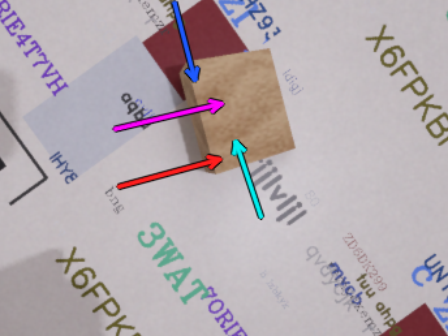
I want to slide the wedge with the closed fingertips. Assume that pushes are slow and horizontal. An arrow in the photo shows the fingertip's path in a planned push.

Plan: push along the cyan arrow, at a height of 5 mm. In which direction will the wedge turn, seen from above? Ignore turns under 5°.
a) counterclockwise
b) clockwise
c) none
c
